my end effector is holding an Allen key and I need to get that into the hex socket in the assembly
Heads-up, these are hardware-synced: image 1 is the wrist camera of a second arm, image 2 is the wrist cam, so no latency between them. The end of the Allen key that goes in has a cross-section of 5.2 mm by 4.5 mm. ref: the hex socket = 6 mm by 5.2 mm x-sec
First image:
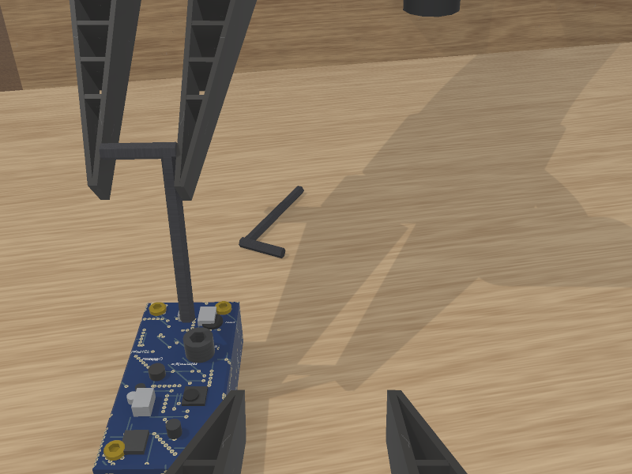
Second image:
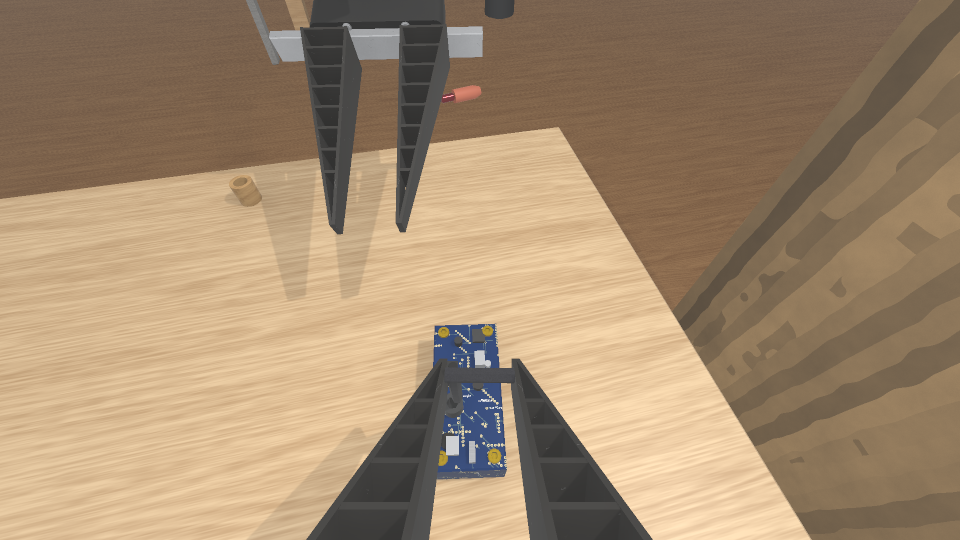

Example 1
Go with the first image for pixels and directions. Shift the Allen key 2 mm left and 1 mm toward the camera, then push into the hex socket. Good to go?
No. That move goes the wrong way. Swing the Allen key's top 2° left and 11° toward the camera, pivoting on its bottom. Roll it 2° counterclockwise, as seen from its top. Move the Allen key 2 mm right and 1 mm toward the camera. Then push it straight in.
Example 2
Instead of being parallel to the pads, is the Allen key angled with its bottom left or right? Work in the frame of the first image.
Right
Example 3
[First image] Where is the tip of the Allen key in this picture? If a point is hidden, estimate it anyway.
[187, 319]
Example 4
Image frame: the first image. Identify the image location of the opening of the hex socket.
[197, 337]
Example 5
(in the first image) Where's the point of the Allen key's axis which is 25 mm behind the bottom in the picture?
[180, 251]
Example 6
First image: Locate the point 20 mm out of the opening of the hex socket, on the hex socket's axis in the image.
[191, 290]
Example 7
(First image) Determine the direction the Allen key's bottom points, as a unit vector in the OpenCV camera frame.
[0.03, 0.93, 0.38]
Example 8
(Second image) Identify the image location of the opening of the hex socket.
[452, 402]
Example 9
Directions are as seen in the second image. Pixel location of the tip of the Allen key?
[457, 397]
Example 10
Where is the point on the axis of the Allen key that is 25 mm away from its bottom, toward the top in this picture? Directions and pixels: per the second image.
[455, 390]
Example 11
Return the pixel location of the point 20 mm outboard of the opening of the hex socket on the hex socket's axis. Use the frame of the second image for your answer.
[450, 388]
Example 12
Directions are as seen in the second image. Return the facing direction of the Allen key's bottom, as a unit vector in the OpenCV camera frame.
[-0.03, 0.43, 0.90]
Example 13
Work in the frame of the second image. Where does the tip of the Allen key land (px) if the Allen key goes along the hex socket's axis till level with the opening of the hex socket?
[457, 403]
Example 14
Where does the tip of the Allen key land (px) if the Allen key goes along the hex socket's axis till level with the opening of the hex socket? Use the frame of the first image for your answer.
[190, 336]
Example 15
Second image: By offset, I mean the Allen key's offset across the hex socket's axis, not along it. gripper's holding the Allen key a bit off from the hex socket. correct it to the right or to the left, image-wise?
to the left
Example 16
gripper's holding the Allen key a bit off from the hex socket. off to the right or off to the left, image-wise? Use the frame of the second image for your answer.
to the right
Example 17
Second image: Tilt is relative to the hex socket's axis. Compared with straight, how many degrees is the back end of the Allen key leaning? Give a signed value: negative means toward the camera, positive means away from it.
-11°
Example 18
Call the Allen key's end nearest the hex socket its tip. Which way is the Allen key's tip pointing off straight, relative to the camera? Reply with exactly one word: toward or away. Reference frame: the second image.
away
